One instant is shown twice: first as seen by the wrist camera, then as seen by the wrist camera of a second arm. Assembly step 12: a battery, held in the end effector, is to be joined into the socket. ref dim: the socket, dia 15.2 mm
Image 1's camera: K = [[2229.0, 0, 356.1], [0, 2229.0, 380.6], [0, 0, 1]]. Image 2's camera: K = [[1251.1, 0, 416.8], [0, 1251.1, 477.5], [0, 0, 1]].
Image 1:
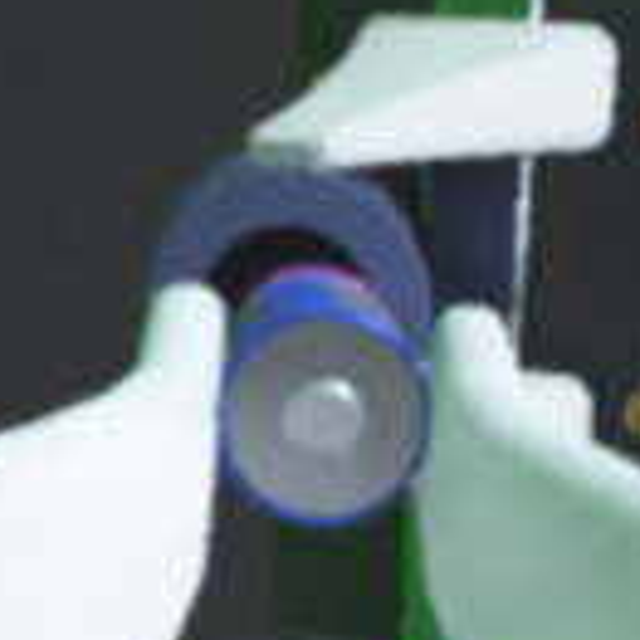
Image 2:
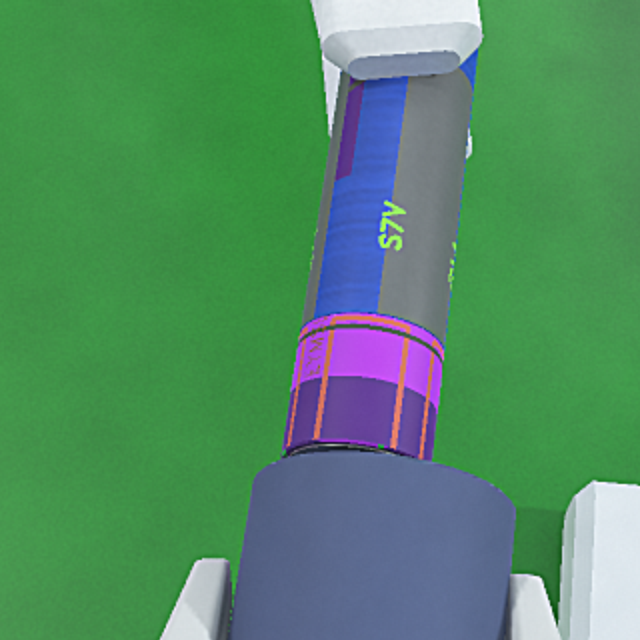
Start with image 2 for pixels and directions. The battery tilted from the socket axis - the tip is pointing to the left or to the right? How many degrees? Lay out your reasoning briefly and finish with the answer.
Tip at (355, 471)
30 mm back along its center line: (391, 198)
If it were straight, that would be at (391, 198)
The difference has a component of 0.0 px to the right
At about 9.74 px/mm, that's 0.0 / 9.74 = 0.0 mm
Its rear end leans asin(0.0 / 30) = 0° that way
So: 0°
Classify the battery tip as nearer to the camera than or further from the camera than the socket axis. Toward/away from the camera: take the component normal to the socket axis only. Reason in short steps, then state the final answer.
Tip at (355, 471), socket at (384, 498)
Gap along the axis ≈ 1.6 mm
Pushed straight in, it lands at (353, 487)
Its miss has a component of 6.9 px nearer to the camera
Scale that way ≈ 3.33 px/mm
Offset = 6.9 / 3.33 = 2.1 mm
So: nearer
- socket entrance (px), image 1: (286, 310)
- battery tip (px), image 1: (309, 347)
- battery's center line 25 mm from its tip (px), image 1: (316, 378)
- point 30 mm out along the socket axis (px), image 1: (289, 340)
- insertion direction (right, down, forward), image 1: [-0.04, -0.11, 0.99]
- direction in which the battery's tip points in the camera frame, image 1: [-0.04, -0.11, 0.99]
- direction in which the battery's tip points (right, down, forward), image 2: [-0.11, 0.94, -0.33]
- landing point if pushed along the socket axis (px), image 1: (309, 345)
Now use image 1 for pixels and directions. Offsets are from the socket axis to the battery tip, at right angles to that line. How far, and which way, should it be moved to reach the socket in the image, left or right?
2.0 mm left
